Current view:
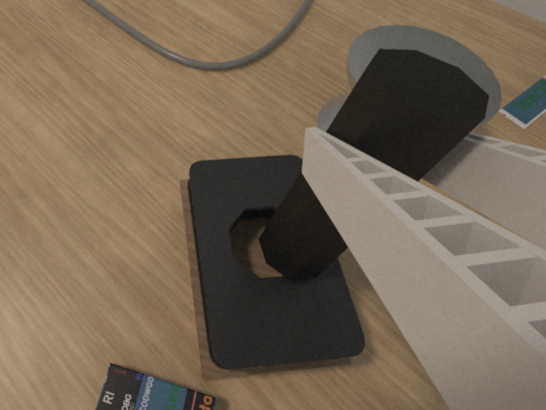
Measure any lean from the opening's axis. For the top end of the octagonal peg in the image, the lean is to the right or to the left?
right

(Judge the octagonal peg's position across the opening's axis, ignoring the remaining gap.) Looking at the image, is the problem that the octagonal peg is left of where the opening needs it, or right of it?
It's right of it.

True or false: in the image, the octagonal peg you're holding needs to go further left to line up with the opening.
True

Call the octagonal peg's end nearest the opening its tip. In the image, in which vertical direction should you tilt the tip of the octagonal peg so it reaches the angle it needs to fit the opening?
Up

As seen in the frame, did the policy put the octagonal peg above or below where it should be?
Below

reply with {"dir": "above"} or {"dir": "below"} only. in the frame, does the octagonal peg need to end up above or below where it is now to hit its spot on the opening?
{"dir": "above"}

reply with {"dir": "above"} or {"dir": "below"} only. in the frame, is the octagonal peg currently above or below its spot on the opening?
{"dir": "below"}
